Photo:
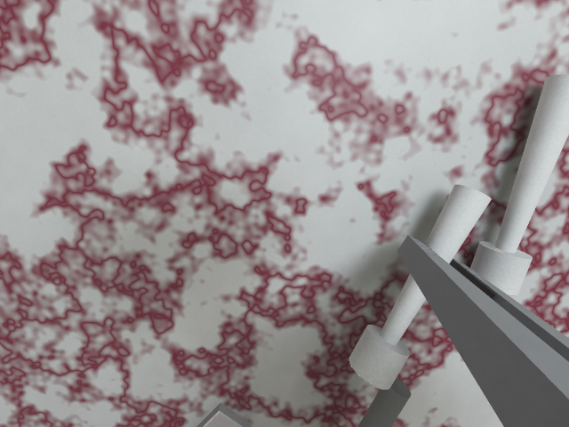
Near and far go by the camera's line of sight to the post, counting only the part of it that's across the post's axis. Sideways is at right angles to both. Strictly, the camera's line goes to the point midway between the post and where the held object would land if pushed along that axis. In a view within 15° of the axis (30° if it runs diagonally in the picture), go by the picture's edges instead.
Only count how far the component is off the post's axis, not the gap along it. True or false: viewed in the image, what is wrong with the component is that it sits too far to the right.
False
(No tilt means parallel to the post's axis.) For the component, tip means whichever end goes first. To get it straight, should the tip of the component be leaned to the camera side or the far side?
Lean it 6° to the far side.
